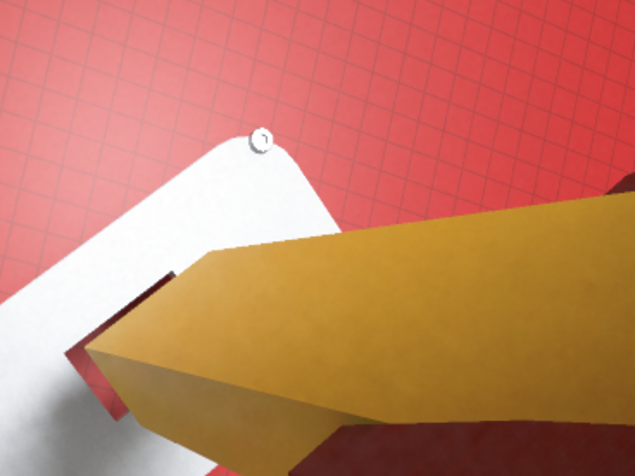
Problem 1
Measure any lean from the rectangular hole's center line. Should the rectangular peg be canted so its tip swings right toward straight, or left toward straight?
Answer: Right

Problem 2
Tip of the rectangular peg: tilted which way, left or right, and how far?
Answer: 5.2° to the left

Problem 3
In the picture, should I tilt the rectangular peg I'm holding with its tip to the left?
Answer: No

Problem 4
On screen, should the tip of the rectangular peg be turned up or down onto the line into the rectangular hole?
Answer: down

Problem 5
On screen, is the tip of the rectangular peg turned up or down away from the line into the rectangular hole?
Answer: up

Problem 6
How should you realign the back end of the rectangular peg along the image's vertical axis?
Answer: Tilt it up
